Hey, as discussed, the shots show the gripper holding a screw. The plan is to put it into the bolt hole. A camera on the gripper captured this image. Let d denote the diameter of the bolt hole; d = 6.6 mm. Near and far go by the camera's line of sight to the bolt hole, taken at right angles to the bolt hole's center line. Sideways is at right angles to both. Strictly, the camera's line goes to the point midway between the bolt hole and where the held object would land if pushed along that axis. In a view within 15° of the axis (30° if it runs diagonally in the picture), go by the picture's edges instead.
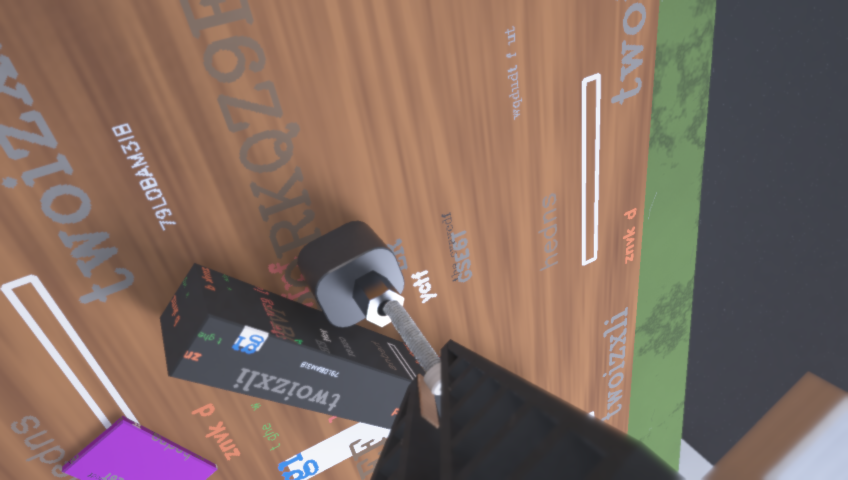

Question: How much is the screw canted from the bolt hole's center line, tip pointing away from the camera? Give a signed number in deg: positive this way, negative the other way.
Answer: -16

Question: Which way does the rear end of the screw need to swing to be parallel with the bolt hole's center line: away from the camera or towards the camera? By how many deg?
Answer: 16 degrees towards

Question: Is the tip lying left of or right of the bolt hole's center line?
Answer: Right

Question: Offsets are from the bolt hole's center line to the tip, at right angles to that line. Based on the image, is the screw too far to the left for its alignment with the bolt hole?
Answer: No

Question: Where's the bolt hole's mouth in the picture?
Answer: [385, 308]

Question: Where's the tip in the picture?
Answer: [391, 305]

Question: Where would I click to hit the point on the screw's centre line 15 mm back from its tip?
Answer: [414, 339]

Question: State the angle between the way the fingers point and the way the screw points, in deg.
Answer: 45

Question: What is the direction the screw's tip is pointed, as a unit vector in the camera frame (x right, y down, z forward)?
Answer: [-0.51, -0.63, 0.58]

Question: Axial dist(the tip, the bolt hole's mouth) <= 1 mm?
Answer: Yes

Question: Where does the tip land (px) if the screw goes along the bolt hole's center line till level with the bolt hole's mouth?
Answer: [390, 304]
